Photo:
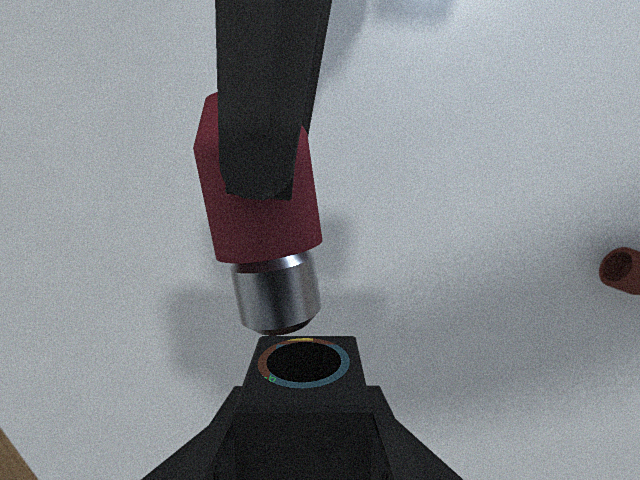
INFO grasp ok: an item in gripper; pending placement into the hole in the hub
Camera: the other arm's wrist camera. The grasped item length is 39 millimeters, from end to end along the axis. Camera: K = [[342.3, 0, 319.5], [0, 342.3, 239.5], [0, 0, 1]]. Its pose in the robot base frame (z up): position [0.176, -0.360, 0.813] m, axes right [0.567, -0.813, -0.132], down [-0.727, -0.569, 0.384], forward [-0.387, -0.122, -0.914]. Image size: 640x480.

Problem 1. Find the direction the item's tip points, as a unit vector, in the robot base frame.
[-0.70, -0.69, 0.17]
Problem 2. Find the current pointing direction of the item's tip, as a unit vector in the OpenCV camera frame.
[0.14, 0.97, 0.20]
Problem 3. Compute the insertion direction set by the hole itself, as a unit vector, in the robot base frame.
[-0.79, -0.58, 0.20]
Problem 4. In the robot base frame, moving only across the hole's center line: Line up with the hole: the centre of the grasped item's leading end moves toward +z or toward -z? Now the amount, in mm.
-z, 7.1 mm
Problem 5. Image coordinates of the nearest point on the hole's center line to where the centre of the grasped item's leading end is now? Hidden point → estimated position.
[303, 307]
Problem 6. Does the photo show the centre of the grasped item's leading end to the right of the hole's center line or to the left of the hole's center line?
left
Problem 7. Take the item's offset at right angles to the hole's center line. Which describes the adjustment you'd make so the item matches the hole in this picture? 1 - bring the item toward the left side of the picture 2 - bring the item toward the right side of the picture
2
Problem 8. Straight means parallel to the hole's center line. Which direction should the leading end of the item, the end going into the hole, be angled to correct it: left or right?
left
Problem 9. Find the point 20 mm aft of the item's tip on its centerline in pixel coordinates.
[264, 213]
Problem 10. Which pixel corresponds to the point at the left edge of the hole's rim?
[266, 361]
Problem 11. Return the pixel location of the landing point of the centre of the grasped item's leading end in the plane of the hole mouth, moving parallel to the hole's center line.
[284, 379]
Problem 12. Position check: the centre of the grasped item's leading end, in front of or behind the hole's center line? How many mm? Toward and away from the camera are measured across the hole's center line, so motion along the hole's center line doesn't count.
in front, 6.6 mm
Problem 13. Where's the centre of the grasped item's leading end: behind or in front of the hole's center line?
in front
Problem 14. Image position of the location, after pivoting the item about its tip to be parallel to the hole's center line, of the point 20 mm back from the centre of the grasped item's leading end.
[280, 212]
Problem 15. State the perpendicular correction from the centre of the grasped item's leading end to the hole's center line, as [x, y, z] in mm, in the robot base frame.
[0.3, -2.8, -7.1]
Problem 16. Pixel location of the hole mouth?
[304, 360]
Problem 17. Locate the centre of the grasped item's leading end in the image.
[283, 322]
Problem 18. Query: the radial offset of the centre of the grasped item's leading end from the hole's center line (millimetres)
7.7 mm
